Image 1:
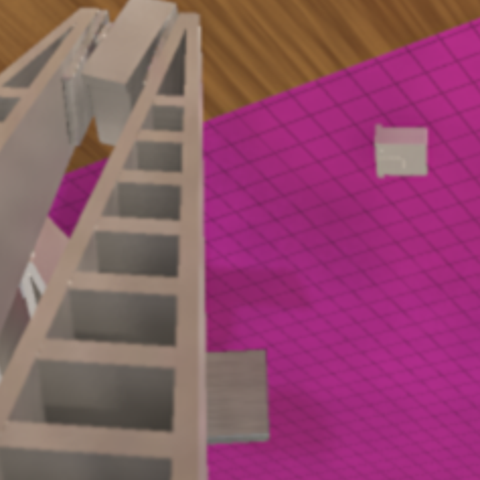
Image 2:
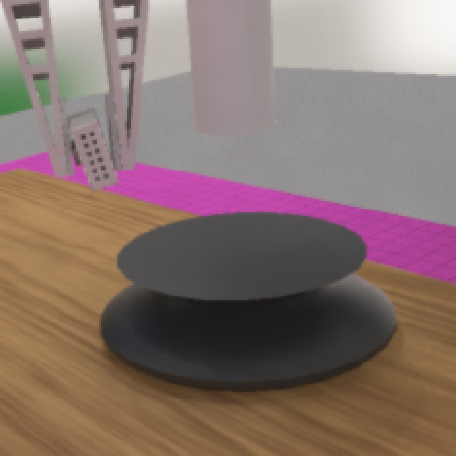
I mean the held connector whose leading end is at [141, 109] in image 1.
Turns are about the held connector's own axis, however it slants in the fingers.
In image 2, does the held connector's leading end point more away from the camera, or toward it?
Toward

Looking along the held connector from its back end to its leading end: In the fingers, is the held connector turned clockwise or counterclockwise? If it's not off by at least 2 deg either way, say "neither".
Clockwise

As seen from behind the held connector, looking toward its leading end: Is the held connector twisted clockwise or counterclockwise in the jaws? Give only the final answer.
Clockwise

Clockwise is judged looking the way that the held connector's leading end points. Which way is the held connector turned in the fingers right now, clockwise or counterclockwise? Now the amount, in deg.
Clockwise, 13 deg
